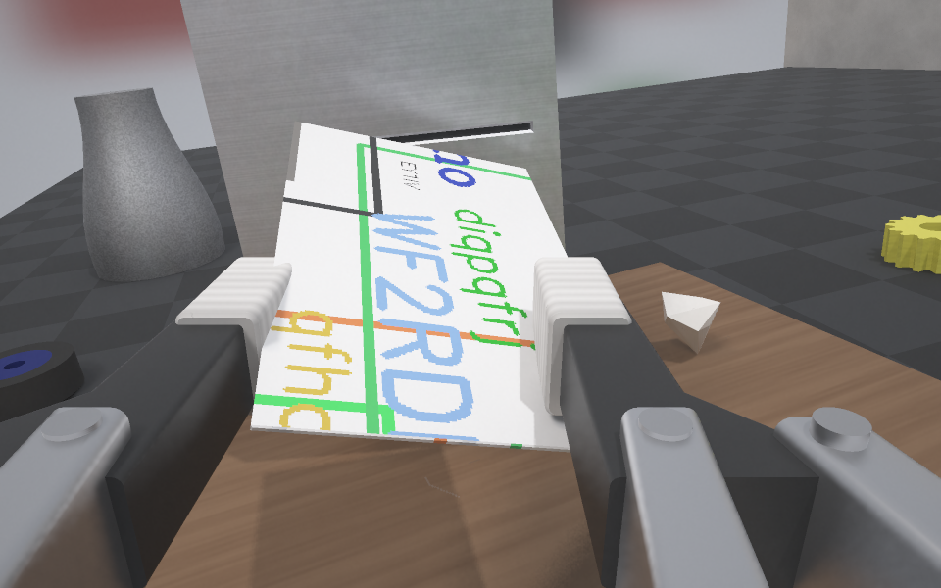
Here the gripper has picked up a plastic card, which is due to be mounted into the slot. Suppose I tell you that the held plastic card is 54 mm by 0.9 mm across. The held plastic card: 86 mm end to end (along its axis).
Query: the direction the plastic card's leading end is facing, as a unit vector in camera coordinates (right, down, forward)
[-0.16, -0.61, 0.78]
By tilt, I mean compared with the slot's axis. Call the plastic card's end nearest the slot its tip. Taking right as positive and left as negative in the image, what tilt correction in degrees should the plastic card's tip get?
9°
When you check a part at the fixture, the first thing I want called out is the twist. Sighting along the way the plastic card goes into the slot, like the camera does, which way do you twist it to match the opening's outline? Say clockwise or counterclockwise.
counterclockwise
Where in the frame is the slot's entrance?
(420, 138)
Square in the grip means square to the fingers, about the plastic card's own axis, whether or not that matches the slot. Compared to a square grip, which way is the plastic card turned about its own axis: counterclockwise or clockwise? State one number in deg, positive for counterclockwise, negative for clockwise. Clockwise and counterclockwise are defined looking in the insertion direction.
-17
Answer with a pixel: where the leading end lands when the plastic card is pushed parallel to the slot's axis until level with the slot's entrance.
(420, 138)
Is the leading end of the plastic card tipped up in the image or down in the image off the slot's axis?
up
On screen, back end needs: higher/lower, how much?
Higher, 16°
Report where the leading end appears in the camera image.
(416, 147)
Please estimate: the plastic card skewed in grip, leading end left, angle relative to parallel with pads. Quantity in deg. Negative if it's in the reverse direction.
+9
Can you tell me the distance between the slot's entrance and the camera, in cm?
16.7 cm
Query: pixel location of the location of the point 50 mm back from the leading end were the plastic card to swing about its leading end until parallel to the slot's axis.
(389, 199)
